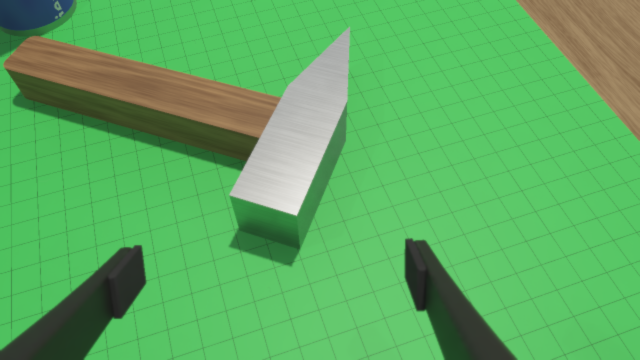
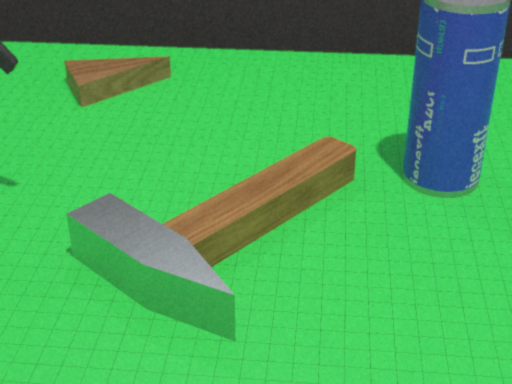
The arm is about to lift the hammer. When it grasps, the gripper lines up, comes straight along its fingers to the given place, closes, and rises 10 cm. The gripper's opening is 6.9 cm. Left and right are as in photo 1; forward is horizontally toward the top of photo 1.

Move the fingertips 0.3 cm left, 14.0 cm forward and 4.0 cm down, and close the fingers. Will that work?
No
